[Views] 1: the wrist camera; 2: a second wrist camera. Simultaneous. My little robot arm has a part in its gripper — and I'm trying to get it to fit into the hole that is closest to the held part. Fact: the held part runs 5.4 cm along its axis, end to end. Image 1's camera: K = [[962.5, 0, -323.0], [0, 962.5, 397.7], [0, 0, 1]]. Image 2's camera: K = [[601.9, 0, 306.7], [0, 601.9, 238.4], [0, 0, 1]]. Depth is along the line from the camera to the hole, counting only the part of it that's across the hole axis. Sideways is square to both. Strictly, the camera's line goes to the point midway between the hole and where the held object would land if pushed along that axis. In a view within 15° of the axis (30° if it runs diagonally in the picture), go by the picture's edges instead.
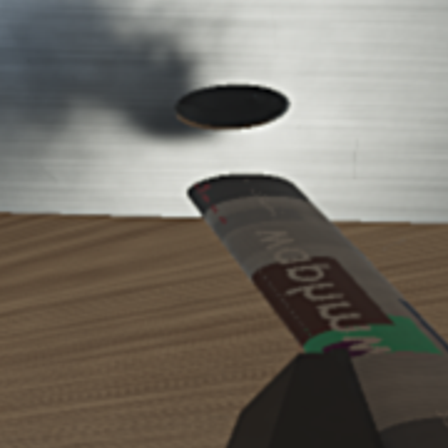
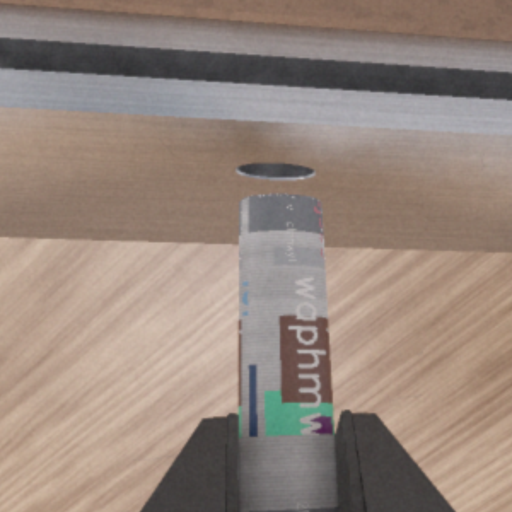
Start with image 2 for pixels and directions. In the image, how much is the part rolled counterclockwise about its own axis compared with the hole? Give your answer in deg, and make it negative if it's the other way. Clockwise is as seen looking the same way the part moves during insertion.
1
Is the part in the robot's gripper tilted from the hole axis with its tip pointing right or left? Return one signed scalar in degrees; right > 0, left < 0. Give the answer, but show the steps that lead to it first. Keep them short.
Tip at [280, 199]
30 mm back along its center line: [285, 397]
If it were straight, that would be at [280, 397]
The difference has a component of 5.2 px right
At about 7.4 px/mm, that's 5.2 / 7.4 = 0.7 mm
Its tail end leans asin(0.7 / 30) = 1° that way, so its tip points left
Final answer: -1
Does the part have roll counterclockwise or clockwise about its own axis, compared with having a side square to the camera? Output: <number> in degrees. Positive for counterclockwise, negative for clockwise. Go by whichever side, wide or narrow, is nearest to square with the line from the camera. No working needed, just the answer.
-4
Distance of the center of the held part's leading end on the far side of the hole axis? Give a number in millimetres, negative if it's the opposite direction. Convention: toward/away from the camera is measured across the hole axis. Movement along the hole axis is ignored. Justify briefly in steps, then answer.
Image 2: tip at [280, 199], hole at [275, 171]
Image 1: tip at [239, 188], hole at [232, 107]
Let g be the gap along the axis, d the offset away from image 2's camera, and s the offset to the right in image 2
s ≈ 0.8 mm
In image 2 it looks 4.2 mm out along the axis: 0.87 g + 0.49 d = 4.2
In image 1 it looks 7.7 mm out along the axis: 0.58 g - 0.52 d - 0.63 s = 7.7
Solving: g = 8.4 mm, d = -6.4 mm
Final answer: -6.4
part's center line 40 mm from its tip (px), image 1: [428, 408]
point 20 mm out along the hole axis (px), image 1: [313, 185]
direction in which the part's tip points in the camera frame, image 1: [0.04, -0.64, 0.77]
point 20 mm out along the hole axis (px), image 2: [275, 283]
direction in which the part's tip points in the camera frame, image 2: [-0.04, -0.92, 0.39]
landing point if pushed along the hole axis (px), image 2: [280, 152]
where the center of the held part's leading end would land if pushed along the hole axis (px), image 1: [210, 157]
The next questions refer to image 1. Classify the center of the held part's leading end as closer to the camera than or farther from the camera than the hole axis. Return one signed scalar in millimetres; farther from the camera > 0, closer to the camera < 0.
3.7
